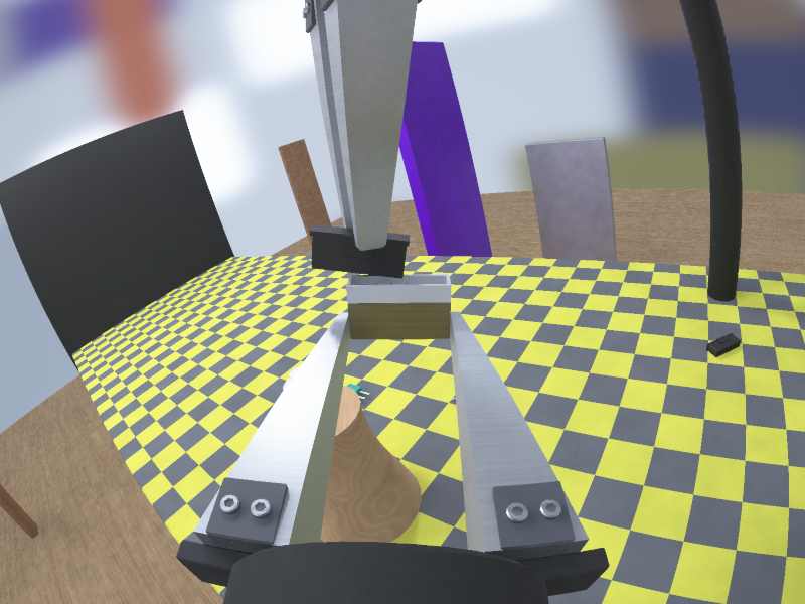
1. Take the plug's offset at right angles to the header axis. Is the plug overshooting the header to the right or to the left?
left
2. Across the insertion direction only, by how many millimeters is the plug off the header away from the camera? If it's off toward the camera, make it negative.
+7 mm
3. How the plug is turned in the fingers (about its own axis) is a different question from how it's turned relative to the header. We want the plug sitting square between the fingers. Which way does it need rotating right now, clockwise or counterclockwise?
It needs rotating counterclockwise, by 23°.
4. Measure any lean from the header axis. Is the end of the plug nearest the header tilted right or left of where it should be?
left
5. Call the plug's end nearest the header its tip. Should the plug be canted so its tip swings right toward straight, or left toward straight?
Right
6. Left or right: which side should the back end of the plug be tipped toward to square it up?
Left
